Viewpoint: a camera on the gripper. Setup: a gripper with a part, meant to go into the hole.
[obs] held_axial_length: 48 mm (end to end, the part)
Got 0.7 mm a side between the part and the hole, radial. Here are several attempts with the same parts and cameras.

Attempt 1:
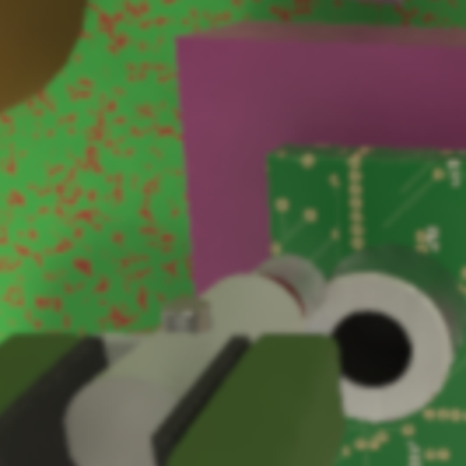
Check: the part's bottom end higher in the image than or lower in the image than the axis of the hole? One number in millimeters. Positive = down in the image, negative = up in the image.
-9.6

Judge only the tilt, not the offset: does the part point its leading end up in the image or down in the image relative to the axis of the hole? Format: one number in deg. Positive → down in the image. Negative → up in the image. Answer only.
-1

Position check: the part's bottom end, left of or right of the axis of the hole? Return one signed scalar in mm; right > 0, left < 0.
-10.5
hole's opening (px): (370, 349)
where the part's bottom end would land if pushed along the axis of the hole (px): (293, 287)

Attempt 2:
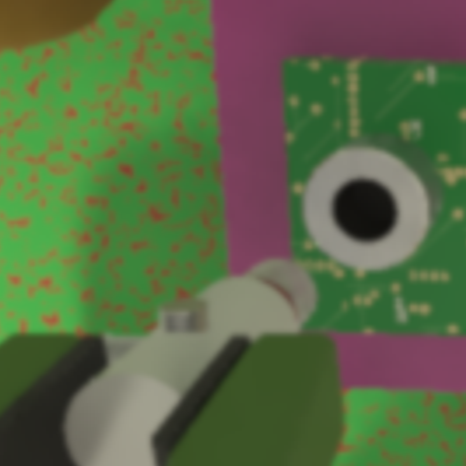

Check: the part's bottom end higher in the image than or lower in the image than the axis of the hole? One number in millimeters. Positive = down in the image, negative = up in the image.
0.0

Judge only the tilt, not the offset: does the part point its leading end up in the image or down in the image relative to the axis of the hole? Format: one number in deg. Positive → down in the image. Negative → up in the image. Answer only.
0

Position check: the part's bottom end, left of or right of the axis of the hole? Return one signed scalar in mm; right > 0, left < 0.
0.0
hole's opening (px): (364, 210)
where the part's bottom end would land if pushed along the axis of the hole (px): (364, 210)

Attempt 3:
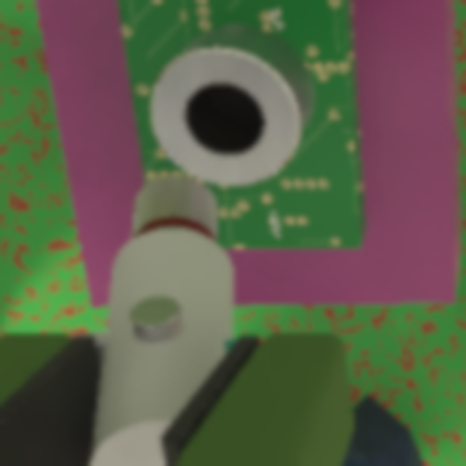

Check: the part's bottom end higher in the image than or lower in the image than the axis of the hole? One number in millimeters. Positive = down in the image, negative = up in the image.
+2.2

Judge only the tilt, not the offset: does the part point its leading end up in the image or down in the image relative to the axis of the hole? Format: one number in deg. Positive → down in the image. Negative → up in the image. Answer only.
-14

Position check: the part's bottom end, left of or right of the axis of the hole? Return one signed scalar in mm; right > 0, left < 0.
+0.1
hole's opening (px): (225, 119)
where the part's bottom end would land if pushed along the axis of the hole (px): (228, 132)

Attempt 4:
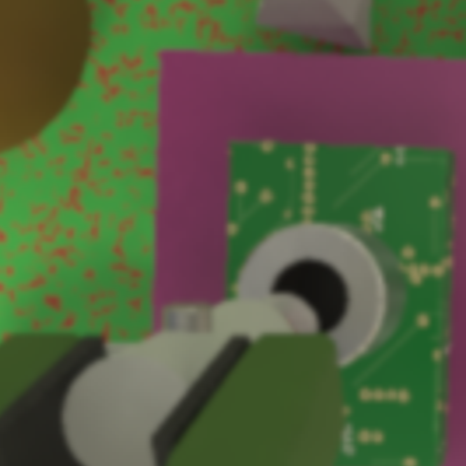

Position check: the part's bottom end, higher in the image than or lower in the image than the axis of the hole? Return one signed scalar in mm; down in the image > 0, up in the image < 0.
+3.5
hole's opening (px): (309, 298)
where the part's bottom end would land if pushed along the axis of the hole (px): (310, 321)
